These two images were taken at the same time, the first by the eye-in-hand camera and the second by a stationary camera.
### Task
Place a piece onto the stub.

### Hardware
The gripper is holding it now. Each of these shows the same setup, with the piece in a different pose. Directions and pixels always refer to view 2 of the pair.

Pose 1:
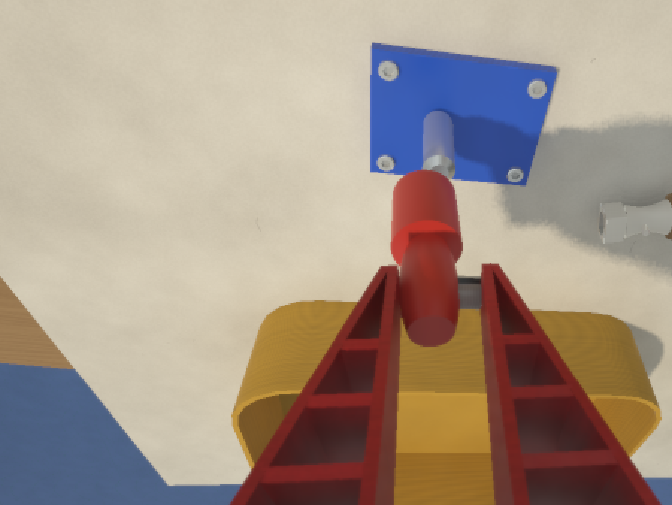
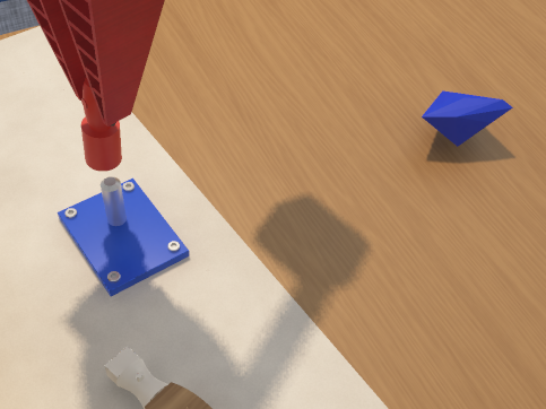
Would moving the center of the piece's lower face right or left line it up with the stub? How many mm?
Right, 1.0 mm
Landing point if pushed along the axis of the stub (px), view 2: (106, 175)
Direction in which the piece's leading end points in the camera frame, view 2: [-0.09, 0.62, 0.78]

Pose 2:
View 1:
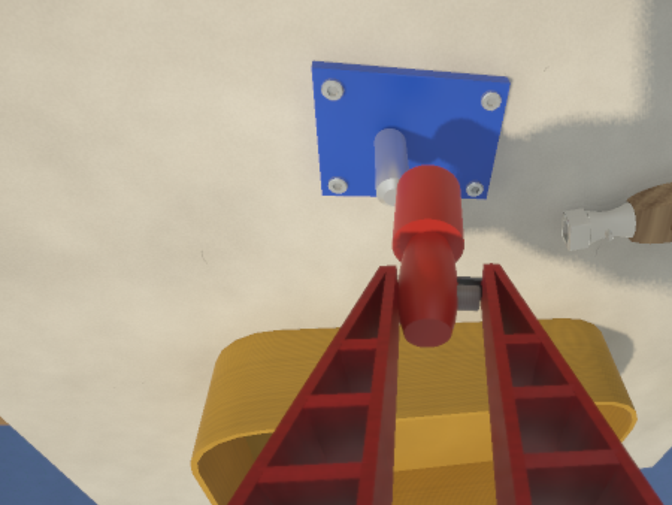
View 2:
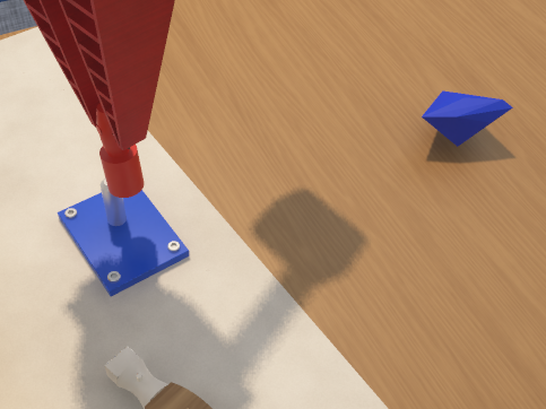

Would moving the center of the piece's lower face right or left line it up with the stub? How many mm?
Left, 7.2 mm
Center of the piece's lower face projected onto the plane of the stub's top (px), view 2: (126, 189)
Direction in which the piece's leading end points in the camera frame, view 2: [0.04, 0.67, 0.74]

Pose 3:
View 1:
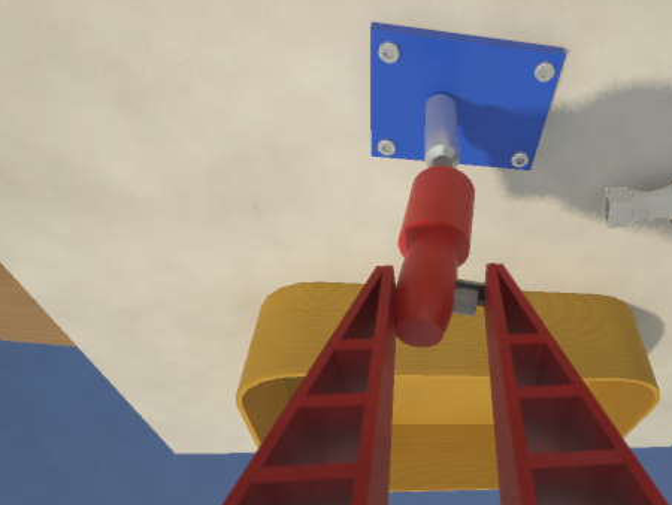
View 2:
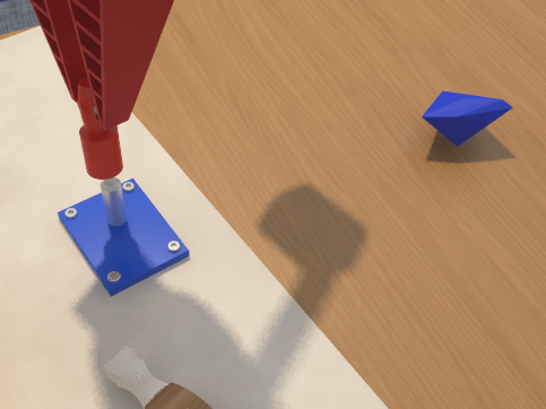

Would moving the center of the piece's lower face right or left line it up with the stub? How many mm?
Right, 1.2 mm
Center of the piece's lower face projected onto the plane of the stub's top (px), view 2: (107, 182)
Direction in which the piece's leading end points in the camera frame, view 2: [-0.01, 0.72, 0.69]

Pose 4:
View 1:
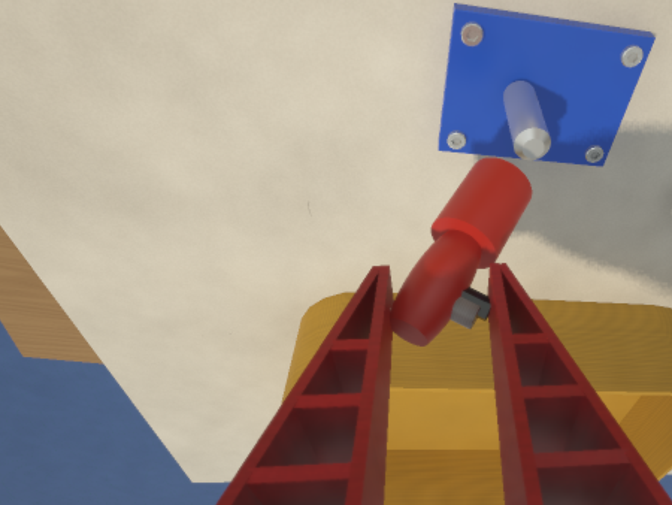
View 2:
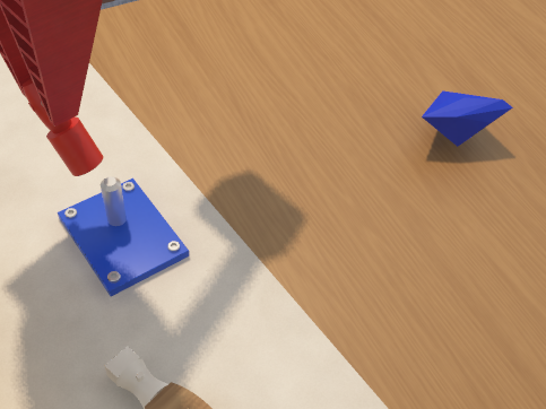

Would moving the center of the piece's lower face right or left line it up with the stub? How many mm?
Right, 8.7 mm
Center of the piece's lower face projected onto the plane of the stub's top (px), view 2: (90, 176)
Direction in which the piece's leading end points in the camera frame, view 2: [0.41, 0.75, 0.52]
